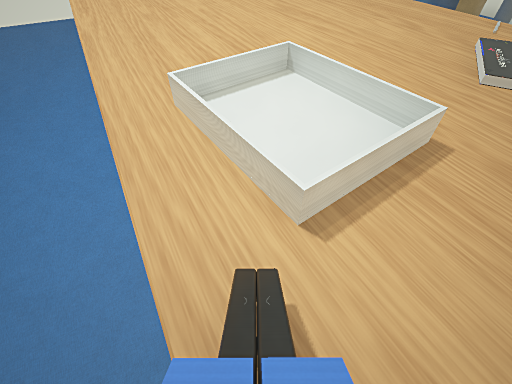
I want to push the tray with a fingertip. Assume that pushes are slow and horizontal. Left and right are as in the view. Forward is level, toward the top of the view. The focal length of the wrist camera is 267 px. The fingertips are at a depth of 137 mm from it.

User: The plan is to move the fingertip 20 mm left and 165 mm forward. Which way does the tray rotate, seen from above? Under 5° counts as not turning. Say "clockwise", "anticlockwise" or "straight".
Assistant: clockwise
